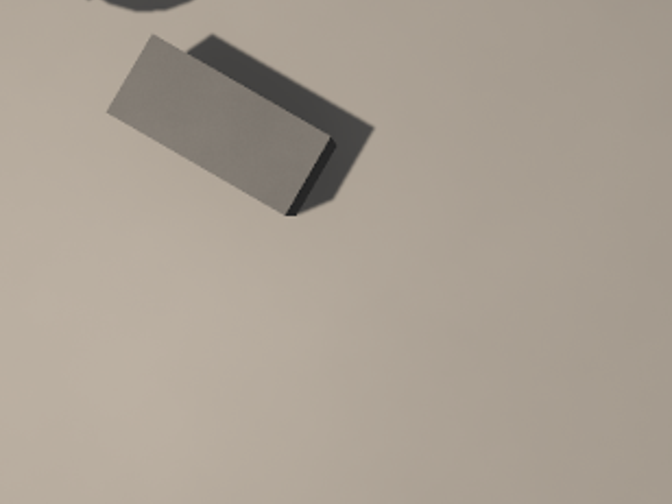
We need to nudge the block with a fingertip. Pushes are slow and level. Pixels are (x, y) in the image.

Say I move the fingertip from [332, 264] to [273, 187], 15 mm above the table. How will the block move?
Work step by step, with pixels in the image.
In the image, it goes mostly up.
The center of mass is at [229, 130].
The push's line passes through the center of mass.
Pushing up, through the center of mass, slides it with almost no turn.
Answer: It slides along with almost no turn.
